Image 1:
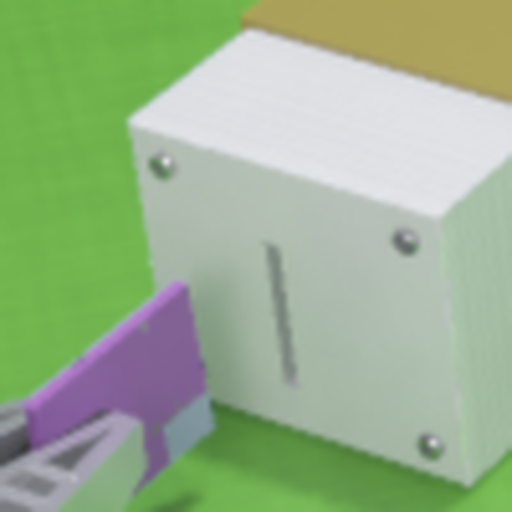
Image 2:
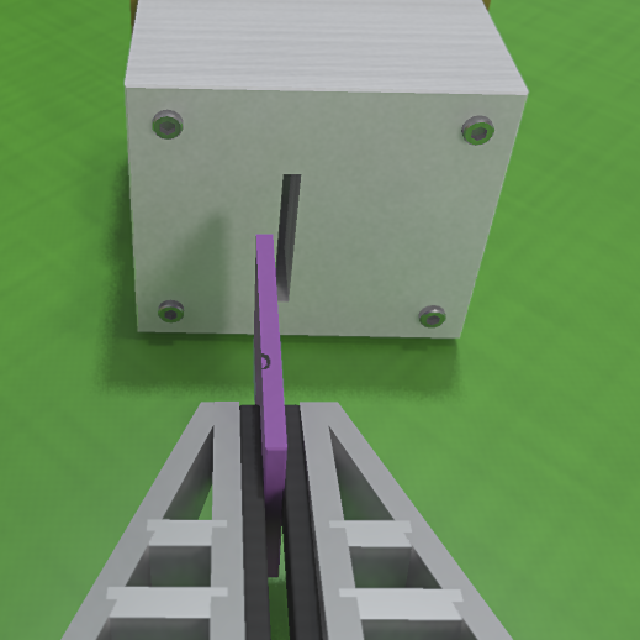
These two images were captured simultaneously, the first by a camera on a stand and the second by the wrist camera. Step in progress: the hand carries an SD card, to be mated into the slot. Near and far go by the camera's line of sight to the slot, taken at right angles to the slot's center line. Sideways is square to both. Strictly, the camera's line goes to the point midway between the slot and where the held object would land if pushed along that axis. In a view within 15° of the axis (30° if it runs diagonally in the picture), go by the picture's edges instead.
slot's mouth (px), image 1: [281, 316]
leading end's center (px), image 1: [195, 353]
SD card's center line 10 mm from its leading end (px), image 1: [149, 392]
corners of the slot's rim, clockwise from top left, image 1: [264, 241], [279, 246], [299, 389], [284, 384]
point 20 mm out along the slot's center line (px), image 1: [192, 392]
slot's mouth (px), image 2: [286, 241]
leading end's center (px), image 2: [262, 302]
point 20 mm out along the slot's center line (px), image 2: [294, 344]
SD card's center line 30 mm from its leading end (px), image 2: [271, 502]
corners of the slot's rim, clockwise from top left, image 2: [283, 174], [301, 174], [288, 302], [272, 301]
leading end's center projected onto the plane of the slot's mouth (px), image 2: [259, 234]
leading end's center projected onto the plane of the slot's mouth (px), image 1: [257, 301]
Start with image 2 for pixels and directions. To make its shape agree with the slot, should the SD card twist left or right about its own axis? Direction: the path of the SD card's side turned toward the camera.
right
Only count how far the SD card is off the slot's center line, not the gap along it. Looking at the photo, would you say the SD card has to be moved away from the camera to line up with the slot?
Yes
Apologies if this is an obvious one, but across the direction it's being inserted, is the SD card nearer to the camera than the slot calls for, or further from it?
nearer
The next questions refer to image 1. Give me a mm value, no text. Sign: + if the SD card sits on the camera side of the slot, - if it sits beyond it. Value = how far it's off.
-1.9
